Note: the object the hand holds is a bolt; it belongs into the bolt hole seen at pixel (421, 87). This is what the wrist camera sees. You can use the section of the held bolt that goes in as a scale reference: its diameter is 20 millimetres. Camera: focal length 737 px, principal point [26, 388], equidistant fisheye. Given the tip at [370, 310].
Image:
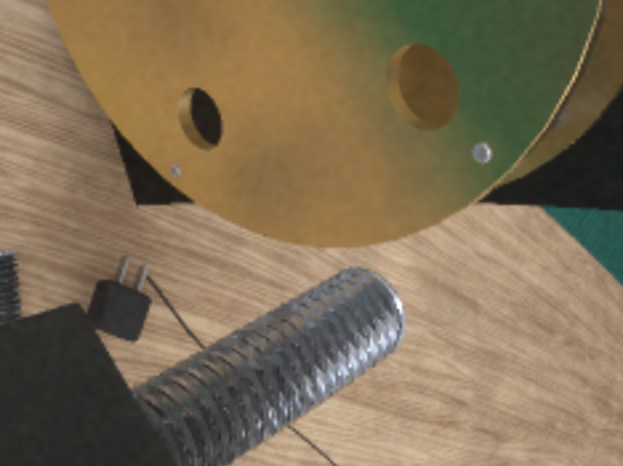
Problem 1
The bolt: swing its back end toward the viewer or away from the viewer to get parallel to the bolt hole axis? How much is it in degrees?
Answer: 0°
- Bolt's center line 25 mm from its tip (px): [290, 360]
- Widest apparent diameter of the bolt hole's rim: 89 px
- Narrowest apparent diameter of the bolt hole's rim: 69 px
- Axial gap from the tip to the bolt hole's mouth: 48 mm
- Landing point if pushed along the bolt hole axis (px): [479, 241]
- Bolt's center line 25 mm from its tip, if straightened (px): [289, 359]
